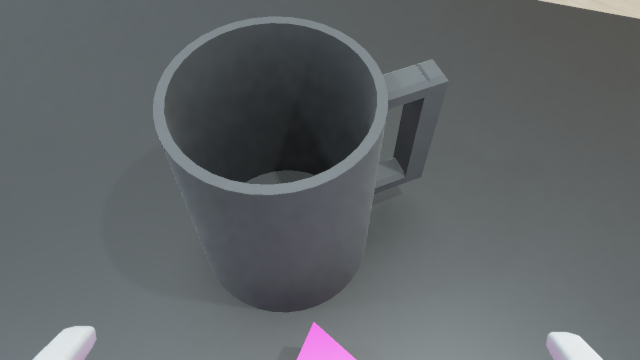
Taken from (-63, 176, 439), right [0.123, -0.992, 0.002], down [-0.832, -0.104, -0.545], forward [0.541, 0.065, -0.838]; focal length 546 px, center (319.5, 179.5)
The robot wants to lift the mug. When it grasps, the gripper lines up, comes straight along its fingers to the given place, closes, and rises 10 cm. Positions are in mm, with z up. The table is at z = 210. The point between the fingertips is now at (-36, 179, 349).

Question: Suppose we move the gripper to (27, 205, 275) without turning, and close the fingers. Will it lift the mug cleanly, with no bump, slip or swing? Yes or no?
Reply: No

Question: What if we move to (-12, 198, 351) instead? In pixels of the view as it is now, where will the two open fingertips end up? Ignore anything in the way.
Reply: (39, 193) and (437, 198)

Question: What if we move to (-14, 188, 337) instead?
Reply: (114, 243) and (475, 247)

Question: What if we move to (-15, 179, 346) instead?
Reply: (139, 228) and (530, 233)

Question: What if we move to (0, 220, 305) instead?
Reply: (54, 237) and (327, 240)
